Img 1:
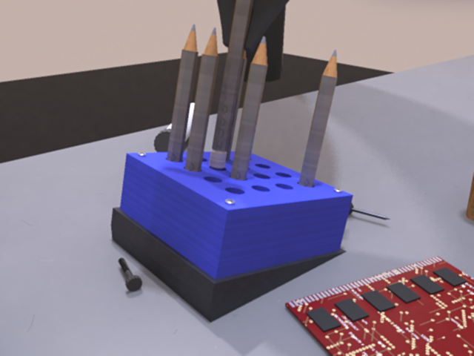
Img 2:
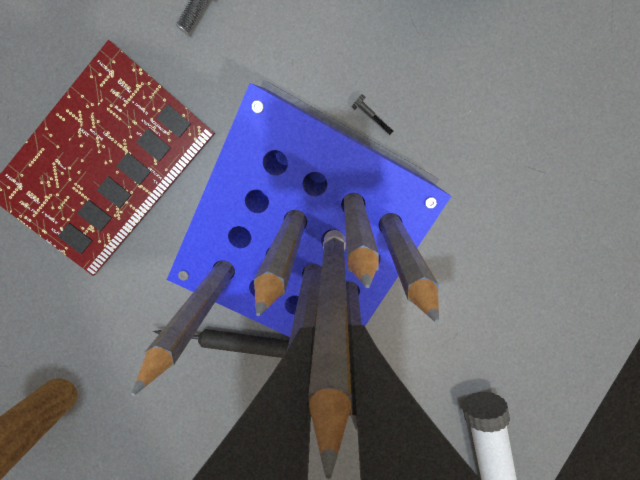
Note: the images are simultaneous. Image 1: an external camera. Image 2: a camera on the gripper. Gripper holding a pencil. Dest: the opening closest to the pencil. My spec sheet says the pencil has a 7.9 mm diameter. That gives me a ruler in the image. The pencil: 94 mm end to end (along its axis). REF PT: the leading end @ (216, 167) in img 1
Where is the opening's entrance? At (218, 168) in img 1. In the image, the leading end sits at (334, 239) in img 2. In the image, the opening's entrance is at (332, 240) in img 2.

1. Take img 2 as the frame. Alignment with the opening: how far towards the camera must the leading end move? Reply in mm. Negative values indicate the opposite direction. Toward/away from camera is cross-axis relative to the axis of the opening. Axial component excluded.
-0.6
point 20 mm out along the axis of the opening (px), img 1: (224, 129)
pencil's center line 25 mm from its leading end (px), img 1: (224, 118)
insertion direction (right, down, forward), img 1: [-0.17, 0.95, 0.26]
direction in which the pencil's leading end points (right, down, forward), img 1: [-0.17, 0.95, 0.26]
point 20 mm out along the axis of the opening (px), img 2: (331, 260)
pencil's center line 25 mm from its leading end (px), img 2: (333, 265)
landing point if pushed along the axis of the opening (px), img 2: (334, 239)
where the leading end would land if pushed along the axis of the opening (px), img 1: (216, 168)
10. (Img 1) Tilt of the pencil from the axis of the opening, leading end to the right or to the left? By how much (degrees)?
0°
